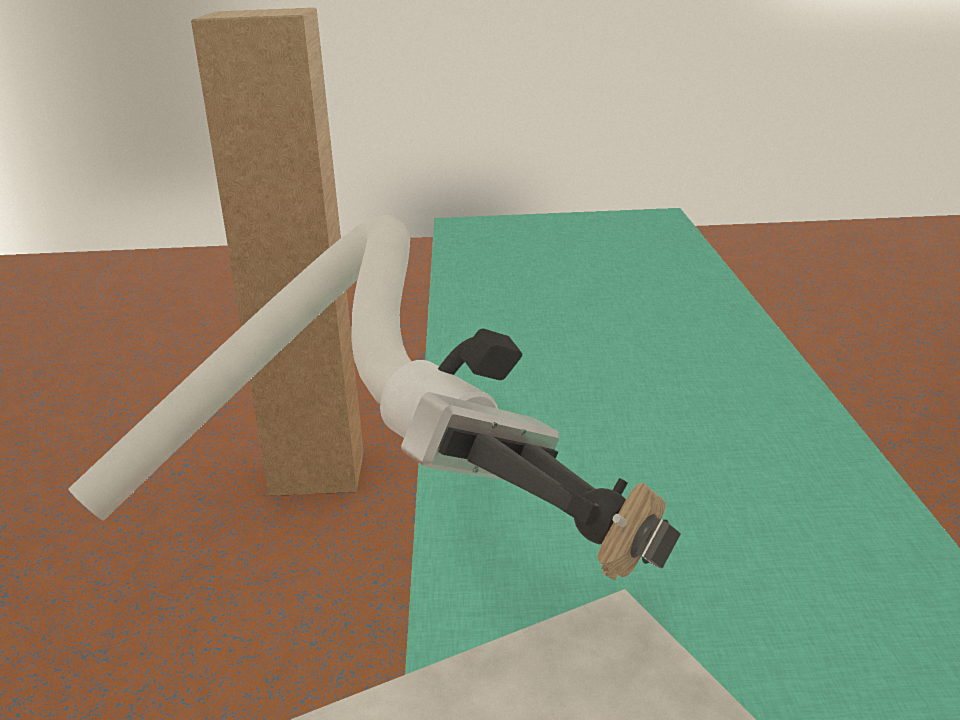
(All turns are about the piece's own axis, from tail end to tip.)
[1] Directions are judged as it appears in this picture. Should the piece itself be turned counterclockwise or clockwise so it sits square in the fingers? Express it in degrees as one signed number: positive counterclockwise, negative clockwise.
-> 17
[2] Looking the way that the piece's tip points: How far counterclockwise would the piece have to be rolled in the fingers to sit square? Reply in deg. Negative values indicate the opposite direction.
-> -17
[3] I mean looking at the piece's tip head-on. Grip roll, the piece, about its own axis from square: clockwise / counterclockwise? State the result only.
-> clockwise
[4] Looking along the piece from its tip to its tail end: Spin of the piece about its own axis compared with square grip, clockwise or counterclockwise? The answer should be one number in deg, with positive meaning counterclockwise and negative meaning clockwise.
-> -17
